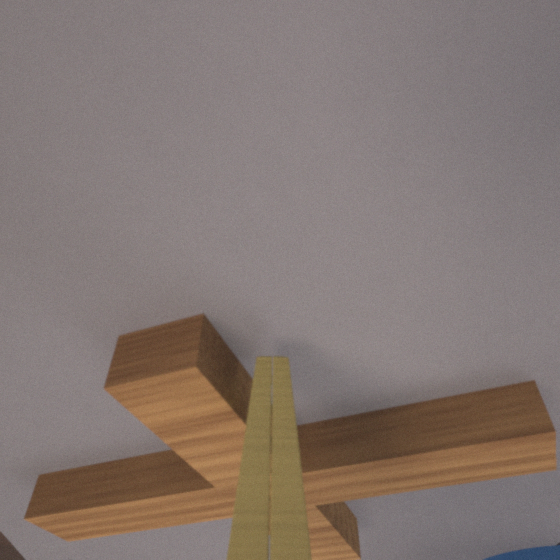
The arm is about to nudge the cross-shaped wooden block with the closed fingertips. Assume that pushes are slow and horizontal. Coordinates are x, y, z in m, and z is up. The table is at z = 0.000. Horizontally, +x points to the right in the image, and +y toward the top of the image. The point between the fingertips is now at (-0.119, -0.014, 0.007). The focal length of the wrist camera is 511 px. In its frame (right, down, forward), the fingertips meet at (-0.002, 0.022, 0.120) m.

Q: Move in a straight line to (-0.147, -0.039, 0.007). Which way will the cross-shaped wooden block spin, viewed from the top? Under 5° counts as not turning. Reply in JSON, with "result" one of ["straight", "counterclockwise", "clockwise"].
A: {"result": "counterclockwise"}

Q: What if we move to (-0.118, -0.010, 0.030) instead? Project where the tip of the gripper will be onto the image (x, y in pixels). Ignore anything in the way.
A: (277, 460)

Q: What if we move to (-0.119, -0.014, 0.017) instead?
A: (271, 409)

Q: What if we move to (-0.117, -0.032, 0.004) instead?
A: (281, 402)

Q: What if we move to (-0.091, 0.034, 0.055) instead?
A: (539, 499)
